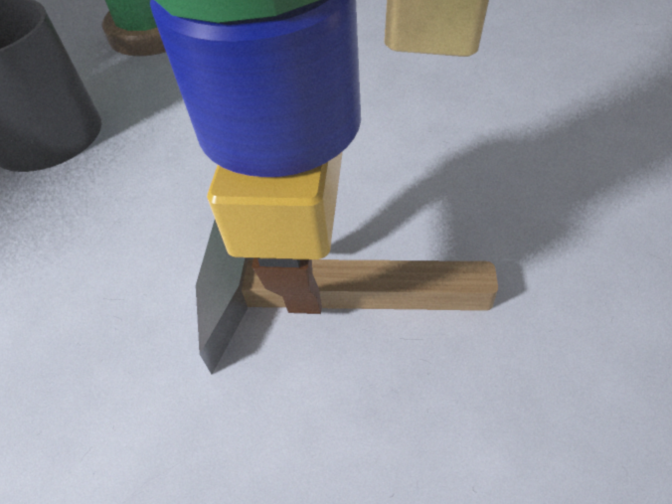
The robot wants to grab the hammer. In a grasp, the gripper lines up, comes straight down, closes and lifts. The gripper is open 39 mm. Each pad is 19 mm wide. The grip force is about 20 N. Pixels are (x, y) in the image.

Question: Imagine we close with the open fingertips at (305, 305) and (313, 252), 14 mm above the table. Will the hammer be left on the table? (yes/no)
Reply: no
